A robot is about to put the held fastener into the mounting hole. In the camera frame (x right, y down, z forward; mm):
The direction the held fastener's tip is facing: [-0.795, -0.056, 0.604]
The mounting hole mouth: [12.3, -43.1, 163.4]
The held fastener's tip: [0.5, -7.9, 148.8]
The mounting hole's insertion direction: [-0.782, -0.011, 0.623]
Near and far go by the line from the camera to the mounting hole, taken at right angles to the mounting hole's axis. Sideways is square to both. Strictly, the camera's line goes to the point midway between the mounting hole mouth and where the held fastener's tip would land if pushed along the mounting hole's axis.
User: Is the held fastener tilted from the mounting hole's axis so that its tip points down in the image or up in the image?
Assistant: Up
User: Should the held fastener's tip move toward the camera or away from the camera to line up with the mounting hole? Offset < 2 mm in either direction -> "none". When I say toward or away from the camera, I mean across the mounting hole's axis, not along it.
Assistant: Away
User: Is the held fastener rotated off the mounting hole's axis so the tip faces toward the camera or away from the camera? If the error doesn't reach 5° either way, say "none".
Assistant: none
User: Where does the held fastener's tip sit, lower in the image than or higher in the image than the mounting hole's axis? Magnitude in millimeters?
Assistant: 31.0 mm lower
